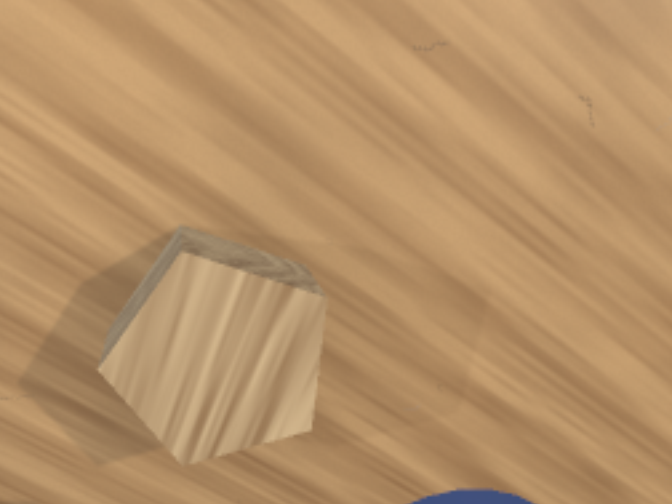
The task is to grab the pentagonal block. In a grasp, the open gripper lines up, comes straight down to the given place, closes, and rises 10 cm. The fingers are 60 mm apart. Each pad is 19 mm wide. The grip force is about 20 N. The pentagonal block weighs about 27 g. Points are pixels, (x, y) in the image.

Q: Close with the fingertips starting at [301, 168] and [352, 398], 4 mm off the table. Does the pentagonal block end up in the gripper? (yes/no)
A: no
